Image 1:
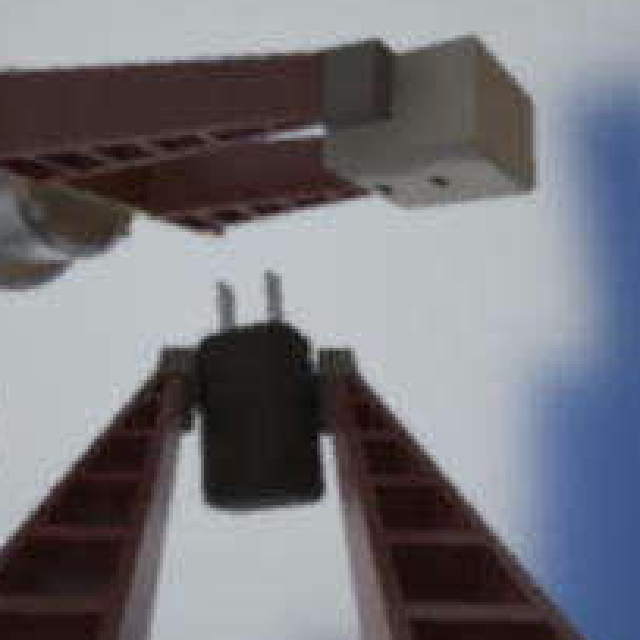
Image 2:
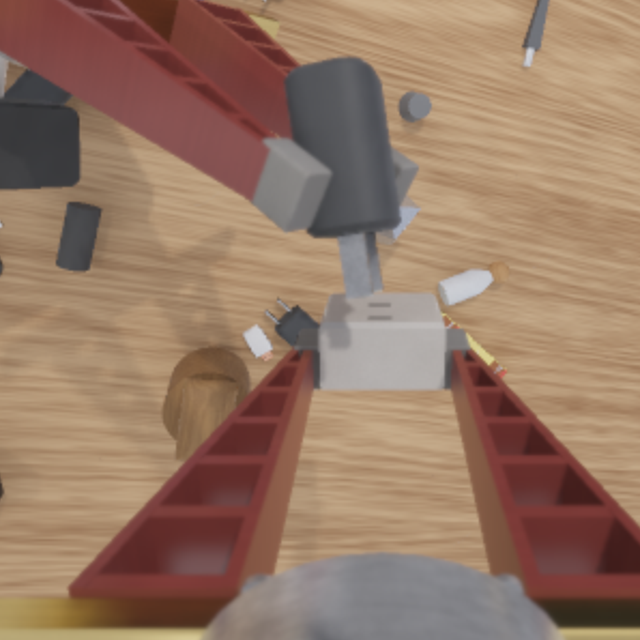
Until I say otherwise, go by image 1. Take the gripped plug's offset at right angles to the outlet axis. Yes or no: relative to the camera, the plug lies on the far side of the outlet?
Yes

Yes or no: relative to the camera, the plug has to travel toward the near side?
Yes

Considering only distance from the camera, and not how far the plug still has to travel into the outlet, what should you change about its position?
Move it closer to the camera

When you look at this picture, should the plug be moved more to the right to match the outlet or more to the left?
right

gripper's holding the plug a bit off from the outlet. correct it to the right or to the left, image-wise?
to the right

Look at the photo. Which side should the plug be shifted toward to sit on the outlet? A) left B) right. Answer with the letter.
B

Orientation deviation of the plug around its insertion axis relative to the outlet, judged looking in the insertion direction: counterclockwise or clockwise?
clockwise

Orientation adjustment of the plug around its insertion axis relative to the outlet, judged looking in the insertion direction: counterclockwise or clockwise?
counterclockwise

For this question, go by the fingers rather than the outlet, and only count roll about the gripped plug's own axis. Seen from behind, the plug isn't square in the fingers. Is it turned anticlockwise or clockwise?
anticlockwise

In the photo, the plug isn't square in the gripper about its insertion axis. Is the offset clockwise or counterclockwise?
Counterclockwise

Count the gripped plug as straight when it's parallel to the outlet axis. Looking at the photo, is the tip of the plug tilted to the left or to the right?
To the left.

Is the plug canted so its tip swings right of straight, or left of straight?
Left

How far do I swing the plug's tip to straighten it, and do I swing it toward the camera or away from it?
13.7°, toward the camera

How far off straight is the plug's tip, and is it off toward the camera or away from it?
13.7°, away from the camera

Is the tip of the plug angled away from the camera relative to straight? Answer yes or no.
yes
